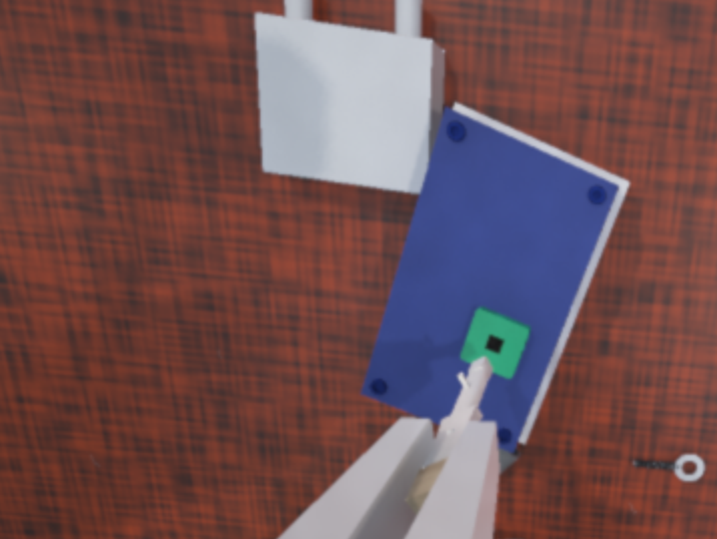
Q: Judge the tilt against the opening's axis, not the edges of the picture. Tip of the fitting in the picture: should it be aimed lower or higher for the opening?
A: lower

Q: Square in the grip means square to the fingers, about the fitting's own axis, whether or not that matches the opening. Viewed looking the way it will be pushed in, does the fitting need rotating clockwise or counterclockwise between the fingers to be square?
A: clockwise

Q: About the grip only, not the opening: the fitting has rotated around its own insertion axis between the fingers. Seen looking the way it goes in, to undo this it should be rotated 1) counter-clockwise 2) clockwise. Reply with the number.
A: 2

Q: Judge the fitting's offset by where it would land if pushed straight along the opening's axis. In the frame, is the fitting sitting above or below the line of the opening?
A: Below

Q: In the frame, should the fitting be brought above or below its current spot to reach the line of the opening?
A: Above

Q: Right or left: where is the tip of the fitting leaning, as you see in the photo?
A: left

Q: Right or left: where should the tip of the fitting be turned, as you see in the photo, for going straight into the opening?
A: right
